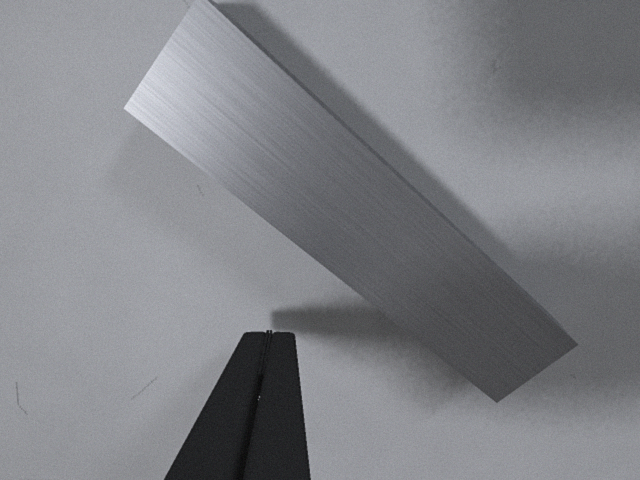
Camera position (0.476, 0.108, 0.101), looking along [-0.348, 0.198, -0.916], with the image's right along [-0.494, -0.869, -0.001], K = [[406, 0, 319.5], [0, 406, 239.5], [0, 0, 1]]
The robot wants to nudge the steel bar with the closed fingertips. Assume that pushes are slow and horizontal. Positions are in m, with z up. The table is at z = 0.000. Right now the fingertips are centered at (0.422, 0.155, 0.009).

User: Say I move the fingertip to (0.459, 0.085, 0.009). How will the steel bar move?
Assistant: It slides, and turns clockwise by about 40° (seen from above).

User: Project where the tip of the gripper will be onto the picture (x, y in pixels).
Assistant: (457, 82)

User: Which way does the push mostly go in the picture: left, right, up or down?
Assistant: up
